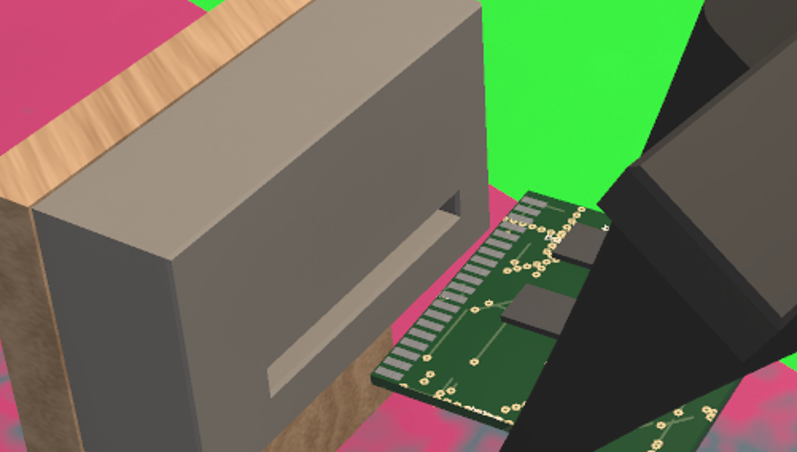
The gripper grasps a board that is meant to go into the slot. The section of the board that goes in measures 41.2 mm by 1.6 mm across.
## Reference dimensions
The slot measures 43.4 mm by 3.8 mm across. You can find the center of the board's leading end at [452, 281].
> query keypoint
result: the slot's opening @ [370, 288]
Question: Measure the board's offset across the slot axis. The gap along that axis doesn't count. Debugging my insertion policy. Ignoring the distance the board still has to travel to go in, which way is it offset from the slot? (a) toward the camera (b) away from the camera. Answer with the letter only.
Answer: b
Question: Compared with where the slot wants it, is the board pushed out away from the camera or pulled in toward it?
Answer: Pushed out
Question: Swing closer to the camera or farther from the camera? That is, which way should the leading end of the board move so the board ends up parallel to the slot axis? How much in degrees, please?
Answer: farther, 2°
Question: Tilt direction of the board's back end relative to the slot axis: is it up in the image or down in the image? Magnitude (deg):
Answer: up, 1°
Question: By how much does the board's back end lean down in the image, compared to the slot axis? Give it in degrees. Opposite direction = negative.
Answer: -1
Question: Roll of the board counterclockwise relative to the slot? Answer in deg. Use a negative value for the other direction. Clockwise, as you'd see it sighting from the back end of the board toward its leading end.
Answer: 3
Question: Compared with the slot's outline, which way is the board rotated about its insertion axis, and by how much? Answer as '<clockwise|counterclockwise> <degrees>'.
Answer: counterclockwise 3
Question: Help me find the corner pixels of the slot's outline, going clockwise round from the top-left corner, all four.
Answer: [270, 369], [457, 194], [458, 216], [273, 392]
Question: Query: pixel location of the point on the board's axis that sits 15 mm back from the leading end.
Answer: [553, 314]
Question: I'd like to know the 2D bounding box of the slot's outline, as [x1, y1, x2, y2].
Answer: [270, 194, 458, 392]
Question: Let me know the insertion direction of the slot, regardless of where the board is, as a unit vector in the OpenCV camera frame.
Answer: [-0.87, -0.30, 0.39]
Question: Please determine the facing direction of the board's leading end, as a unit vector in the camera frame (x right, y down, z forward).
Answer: [-0.89, -0.28, 0.36]
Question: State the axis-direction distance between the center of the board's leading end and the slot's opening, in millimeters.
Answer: 10 mm
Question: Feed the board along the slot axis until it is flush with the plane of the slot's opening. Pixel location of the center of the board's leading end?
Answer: [389, 259]
